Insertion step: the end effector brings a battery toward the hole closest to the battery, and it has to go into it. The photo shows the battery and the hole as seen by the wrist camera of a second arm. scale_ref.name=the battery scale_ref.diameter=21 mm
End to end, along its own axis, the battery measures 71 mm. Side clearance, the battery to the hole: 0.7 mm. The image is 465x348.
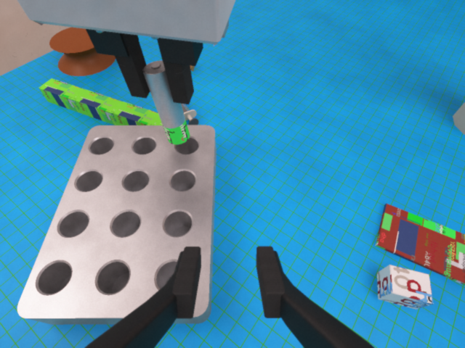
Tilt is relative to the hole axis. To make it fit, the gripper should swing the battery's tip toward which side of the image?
Left
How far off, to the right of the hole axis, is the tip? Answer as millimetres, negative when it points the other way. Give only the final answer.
-5.9
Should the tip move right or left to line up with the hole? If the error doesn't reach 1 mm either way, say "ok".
right
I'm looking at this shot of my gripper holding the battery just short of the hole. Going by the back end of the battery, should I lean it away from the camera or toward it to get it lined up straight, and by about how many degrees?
Toward the camera, 7°
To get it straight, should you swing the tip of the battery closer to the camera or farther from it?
farther
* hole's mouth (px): (186,144)
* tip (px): (179,137)
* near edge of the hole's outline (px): (188,153)
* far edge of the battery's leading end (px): (177,130)
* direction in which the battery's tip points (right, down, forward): [0.11, 0.66, 0.75]
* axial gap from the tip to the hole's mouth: 12.3 mm
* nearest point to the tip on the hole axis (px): (185,136)
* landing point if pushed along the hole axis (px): (180,145)
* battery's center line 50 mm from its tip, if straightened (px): (169,93)
